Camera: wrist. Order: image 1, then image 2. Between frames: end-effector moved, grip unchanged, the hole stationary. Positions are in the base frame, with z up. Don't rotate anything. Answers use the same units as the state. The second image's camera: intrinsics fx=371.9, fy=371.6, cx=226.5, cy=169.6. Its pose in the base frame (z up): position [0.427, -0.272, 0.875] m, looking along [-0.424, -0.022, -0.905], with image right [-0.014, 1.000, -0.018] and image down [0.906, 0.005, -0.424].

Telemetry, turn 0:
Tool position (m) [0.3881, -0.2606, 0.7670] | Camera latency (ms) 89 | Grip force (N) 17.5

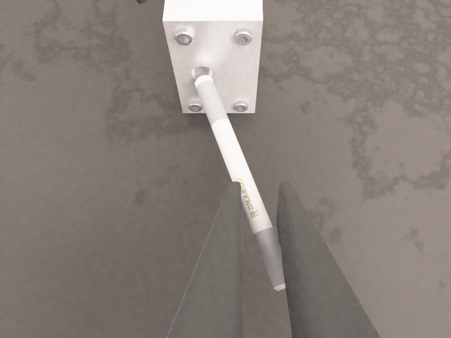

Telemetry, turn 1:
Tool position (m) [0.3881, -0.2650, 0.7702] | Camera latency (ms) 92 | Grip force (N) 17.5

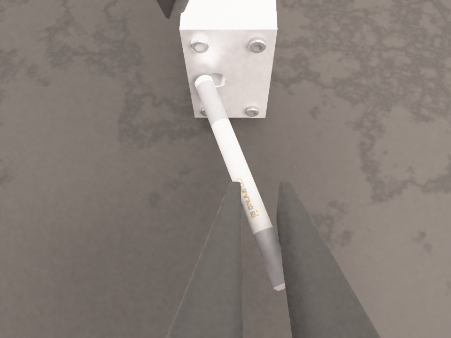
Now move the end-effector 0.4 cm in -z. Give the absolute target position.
[0.3881, -0.2650, 0.7662]

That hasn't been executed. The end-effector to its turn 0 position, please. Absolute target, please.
[0.3881, -0.2606, 0.7670]
